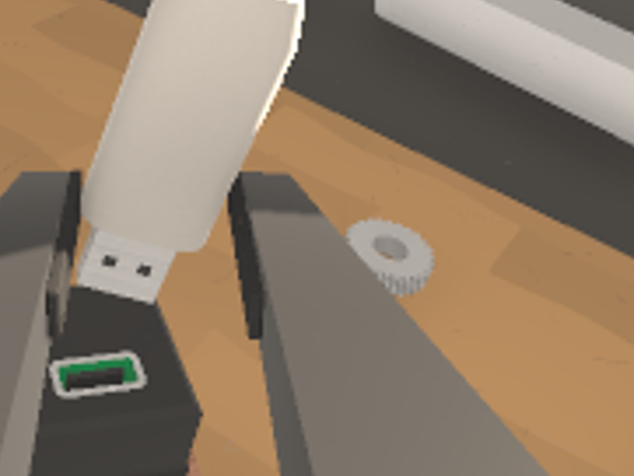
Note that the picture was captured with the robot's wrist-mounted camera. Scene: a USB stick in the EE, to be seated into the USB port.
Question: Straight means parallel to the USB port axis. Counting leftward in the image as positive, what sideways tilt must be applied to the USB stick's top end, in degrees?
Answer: 10°
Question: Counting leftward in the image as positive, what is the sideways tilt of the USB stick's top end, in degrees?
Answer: -10°
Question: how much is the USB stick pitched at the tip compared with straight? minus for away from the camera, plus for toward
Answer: +7°
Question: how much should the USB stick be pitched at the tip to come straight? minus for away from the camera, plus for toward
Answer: -7°
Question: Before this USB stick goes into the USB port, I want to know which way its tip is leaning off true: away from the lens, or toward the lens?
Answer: Toward the lens
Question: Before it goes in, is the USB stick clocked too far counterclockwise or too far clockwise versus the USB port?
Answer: clockwise
